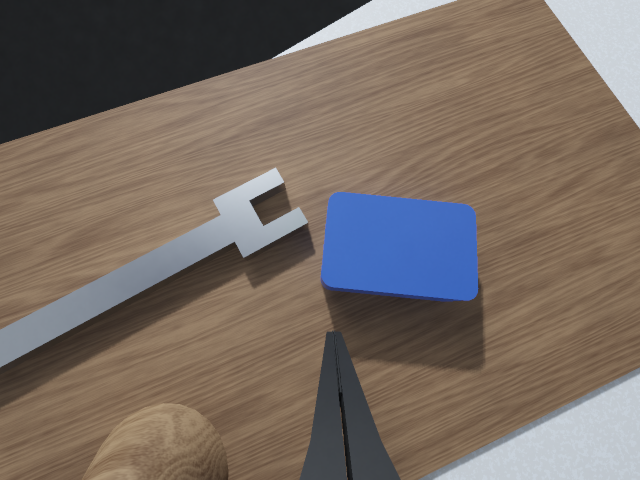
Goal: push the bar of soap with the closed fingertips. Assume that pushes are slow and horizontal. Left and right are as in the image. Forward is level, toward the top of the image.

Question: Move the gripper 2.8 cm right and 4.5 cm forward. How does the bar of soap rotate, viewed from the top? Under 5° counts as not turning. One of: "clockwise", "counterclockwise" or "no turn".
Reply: clockwise
